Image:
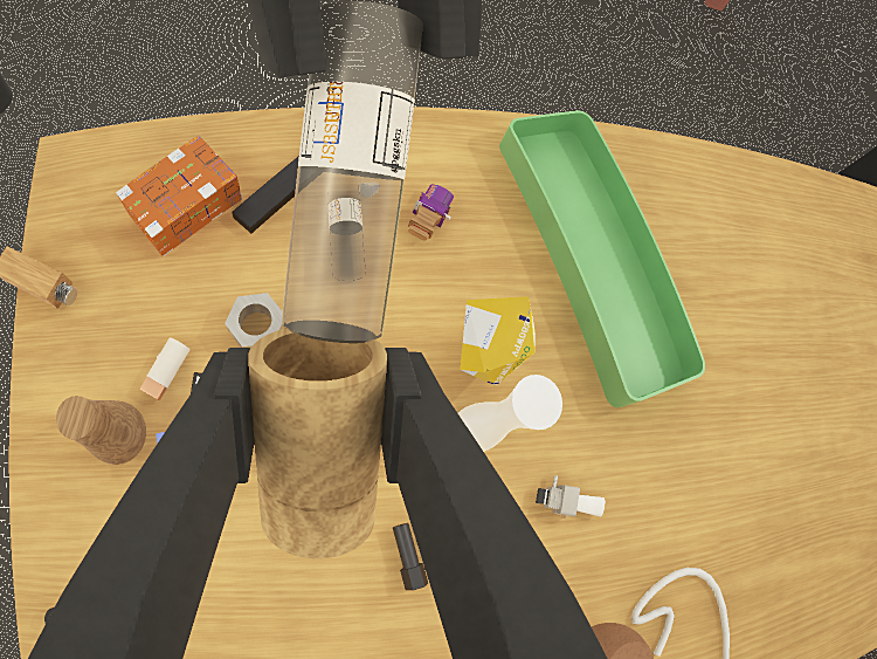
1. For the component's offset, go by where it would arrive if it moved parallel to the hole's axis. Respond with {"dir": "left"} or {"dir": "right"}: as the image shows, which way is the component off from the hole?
{"dir": "right"}

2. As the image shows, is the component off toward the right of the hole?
Yes

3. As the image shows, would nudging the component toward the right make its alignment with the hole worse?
Yes

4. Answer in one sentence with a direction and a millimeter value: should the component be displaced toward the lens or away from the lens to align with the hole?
It should be displaced 2 mm toward the lens.

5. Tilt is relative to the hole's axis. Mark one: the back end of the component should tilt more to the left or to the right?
left

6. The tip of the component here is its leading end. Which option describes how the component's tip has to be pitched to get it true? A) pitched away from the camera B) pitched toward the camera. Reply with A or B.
A

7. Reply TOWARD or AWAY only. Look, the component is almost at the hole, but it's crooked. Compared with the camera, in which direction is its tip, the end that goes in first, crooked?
TOWARD
